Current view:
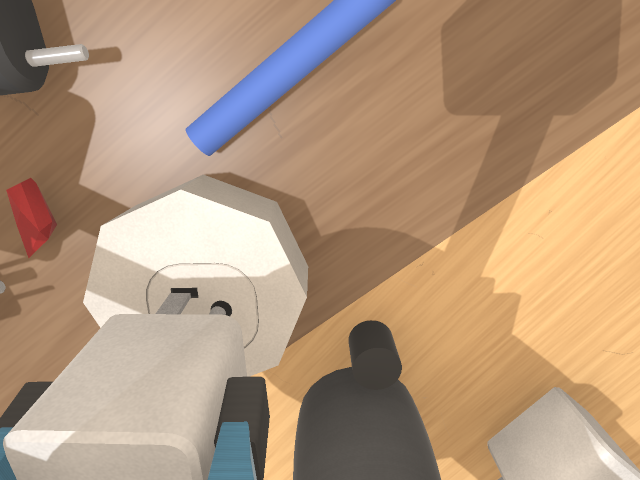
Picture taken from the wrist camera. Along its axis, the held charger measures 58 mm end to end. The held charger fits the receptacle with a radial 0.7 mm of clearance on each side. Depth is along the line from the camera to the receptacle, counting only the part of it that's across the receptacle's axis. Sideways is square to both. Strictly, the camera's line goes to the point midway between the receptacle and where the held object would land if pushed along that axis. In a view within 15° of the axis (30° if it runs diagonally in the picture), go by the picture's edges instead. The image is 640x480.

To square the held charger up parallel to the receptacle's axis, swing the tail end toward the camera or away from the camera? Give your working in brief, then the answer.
If it were straight, the held charger would be seen about 32° from end-on
It's seen about 38° from end-on
Its tail end leans 38 - 32 = 6° away from the camera, so its tip points toward the camera
=> toward
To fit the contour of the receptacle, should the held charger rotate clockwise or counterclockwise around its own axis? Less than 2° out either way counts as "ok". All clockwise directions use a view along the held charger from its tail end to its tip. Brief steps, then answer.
Across its tip, its midline runs from (174, 311) to (226, 312)
Matched to the receptacle, that would run from (174, 311) to (226, 312)
So it's rolled about 0°
=> ok
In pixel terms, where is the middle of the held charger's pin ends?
(200, 311)
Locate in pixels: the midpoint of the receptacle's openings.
(203, 310)
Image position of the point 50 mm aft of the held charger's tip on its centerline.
(125, 448)
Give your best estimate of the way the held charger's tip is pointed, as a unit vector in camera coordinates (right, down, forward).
[0.04, -0.40, 0.91]
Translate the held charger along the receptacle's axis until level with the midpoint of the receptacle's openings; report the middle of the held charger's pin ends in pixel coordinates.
(202, 308)
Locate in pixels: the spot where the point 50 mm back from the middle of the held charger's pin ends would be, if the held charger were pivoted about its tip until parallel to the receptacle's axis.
(135, 431)
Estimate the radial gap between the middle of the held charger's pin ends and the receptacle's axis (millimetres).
0.9 mm
